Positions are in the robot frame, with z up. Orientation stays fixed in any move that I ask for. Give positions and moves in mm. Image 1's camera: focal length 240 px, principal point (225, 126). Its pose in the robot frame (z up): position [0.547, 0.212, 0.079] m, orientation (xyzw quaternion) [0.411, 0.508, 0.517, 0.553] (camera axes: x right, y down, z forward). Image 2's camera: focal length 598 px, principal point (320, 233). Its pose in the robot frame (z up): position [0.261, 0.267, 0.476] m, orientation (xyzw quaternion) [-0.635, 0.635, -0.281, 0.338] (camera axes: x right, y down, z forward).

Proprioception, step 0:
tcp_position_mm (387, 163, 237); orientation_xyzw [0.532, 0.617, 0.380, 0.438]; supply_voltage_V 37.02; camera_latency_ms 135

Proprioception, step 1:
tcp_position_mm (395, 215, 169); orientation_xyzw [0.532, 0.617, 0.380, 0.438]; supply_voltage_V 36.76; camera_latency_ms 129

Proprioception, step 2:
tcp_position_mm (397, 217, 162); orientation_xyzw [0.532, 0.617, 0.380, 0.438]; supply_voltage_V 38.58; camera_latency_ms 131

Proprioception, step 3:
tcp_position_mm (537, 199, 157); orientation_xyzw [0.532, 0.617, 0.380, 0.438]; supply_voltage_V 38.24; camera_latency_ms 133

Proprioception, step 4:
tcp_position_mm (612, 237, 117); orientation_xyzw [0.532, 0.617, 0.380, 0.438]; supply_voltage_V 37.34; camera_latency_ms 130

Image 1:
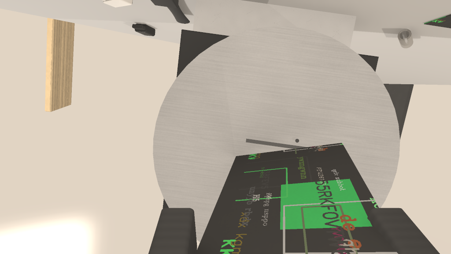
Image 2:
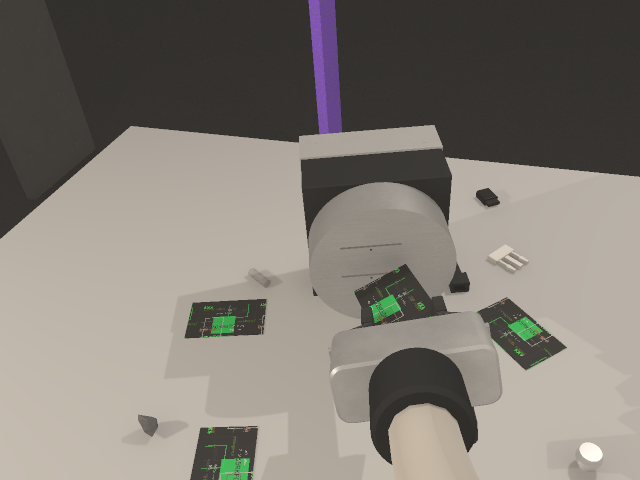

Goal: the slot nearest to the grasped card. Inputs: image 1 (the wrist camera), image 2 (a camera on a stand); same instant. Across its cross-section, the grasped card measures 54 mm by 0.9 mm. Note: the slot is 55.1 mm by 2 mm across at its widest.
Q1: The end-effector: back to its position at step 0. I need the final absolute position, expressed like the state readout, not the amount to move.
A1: (387, 163, 237)
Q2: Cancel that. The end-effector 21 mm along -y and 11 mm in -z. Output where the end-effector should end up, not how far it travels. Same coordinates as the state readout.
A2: (612, 216, 106)
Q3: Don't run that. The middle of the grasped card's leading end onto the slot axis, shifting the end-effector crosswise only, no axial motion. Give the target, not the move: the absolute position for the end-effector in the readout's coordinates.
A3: (612, 244, 116)
